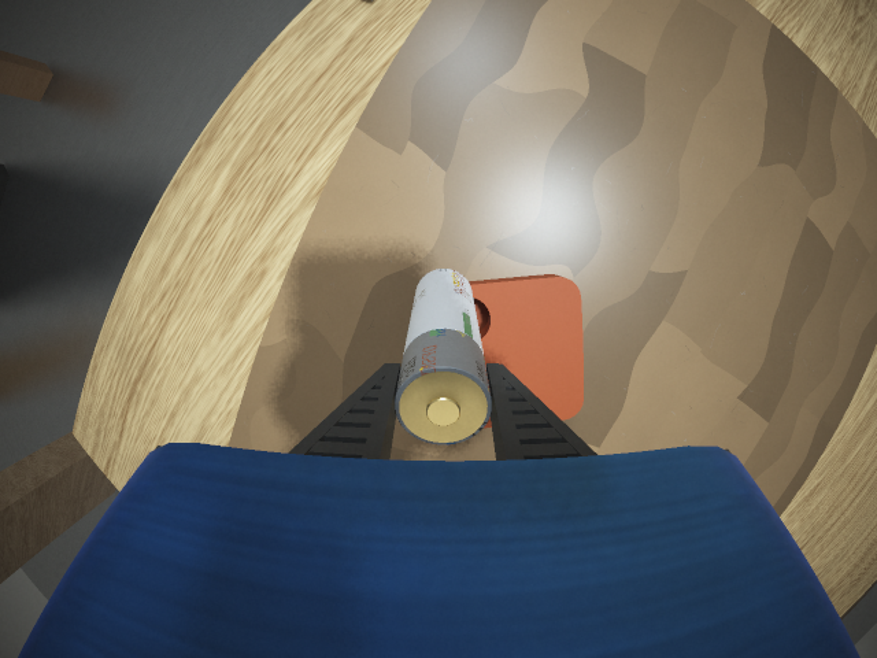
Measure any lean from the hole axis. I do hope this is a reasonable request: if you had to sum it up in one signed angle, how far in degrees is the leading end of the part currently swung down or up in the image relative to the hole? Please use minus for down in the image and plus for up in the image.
+14°
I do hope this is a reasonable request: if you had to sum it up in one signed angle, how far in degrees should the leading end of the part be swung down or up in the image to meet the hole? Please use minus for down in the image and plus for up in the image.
-14°
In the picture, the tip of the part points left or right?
left
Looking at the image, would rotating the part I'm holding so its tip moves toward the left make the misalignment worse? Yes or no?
Yes
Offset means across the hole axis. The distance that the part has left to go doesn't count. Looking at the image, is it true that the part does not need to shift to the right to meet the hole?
No
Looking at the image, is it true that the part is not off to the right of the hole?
Yes
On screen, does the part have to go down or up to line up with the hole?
Down
